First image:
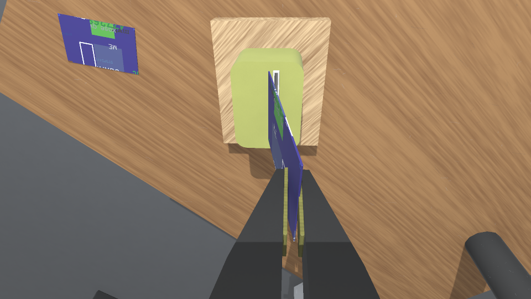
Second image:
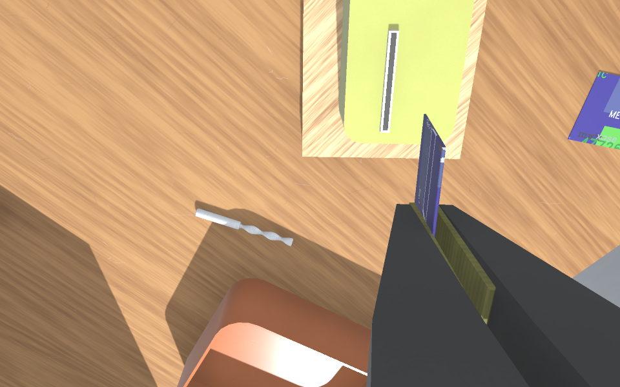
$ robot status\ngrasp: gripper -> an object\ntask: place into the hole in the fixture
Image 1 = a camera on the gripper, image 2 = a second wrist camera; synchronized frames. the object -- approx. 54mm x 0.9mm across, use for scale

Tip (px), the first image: [268, 108]
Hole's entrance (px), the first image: [275, 101]
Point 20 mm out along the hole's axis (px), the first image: [275, 110]
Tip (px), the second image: [418, 175]
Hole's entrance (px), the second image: [389, 83]
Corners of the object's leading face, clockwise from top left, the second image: [423, 117], [425, 117], [413, 228], [411, 228]
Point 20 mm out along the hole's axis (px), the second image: [395, 89]
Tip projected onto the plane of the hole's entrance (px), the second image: [388, 130]
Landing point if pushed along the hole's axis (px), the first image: [273, 72]

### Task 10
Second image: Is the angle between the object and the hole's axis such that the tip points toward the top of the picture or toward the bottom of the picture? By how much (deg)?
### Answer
Down, 7°

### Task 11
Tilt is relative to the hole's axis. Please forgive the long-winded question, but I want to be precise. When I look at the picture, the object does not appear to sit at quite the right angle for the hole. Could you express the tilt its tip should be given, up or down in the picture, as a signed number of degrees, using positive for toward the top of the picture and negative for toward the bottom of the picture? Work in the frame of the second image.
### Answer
+7°

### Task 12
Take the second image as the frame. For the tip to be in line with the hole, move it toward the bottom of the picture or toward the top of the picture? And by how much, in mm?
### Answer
Up, 27.9 mm

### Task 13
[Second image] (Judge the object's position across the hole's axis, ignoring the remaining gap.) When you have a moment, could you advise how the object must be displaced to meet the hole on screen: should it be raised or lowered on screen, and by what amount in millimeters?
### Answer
Raised, 27.9 mm

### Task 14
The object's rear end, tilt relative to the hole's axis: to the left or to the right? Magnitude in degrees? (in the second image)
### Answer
Left, 12°

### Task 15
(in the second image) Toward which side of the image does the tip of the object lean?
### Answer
Right

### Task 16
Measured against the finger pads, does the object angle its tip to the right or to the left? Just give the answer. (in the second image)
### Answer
Right

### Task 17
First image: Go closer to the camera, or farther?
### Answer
Farther.

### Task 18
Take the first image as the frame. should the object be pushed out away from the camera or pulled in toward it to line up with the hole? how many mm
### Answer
pushed out away from the camera, 27.5 mm
